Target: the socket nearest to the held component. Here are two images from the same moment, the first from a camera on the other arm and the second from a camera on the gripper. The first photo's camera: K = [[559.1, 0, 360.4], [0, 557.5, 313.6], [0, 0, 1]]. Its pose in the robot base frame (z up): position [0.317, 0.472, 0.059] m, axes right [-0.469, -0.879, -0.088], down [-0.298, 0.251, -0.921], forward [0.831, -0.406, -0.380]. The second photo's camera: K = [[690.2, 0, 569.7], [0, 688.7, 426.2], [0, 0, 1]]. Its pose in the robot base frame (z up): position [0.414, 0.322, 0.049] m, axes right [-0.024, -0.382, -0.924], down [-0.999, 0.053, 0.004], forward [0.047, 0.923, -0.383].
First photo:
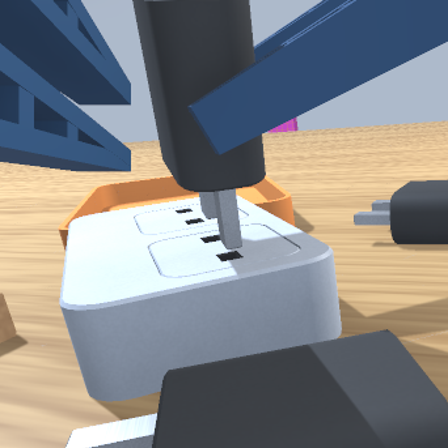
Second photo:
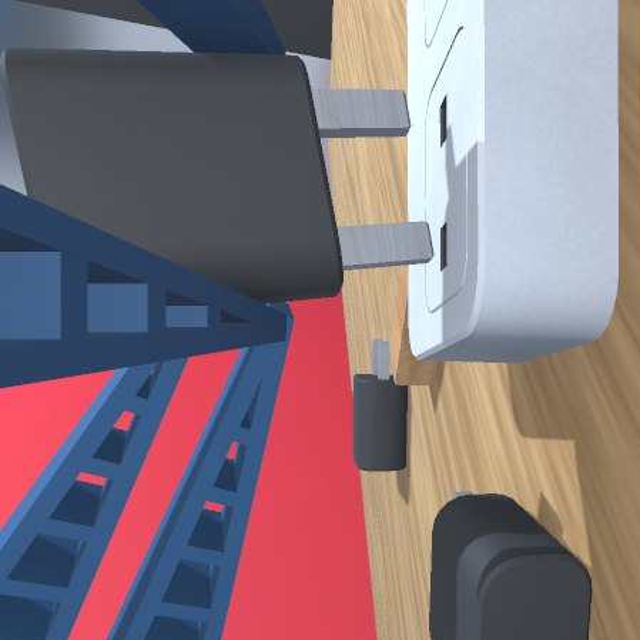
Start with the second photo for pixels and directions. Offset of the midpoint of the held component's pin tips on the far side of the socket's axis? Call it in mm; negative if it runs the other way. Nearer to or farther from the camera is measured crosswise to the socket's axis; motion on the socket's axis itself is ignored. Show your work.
The second photo: leading end at (418, 178), socket at (443, 184)
The first photo: leading end at (220, 229), socket at (220, 246)
Let g be the gap along the axis, d the offset away from the second photo's camera, and s the offset downward in the second photo
s ≈ -0.4 mm
In the second photo it looks 4.3 mm out along the axis: 0.98 g + 0.2 d = 4.3
In the first photo it looks 1.1 mm across the axis (right is positive): -0.98 d - 0.18 s = 1.1
Solving: g = 4.6 mm, d = -1.0 mm
Answer: -1.0
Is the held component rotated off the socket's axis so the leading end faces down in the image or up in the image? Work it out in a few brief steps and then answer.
Leading end at (418, 178)
50 mm back along its center line: (75, 192)
If it were straight, that would be at (69, 131)
The difference has a component of 59.6 px down in the image
At about 7.37 px/mm, that's 59.6 / 7.37 = 8.1 mm
Its back end leans asin(8.1 / 50) = 9° that way, so its leading end points up in the image
Answer: Up
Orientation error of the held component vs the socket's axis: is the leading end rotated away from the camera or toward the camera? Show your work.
If it were straight, the held component would be seen about 80° from end-on
It's seen about 77° from end-on
Its back end leans 80 - 77 = 3° toward the camera, so its leading end points away from the camera
Answer: Away
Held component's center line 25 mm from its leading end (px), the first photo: (206, 131)
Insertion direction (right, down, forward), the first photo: [0.09, 0.92, 0.38]
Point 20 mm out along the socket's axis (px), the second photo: (323, 168)
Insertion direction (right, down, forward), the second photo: [0.92, 0.00, 0.38]
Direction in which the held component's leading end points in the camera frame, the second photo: [0.91, -0.18, 0.39]
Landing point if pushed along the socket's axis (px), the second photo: (444, 181)
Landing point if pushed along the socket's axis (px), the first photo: (224, 246)
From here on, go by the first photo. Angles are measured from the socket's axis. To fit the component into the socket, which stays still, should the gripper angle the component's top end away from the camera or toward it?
Angle the top end 10 degrees away from the camera.
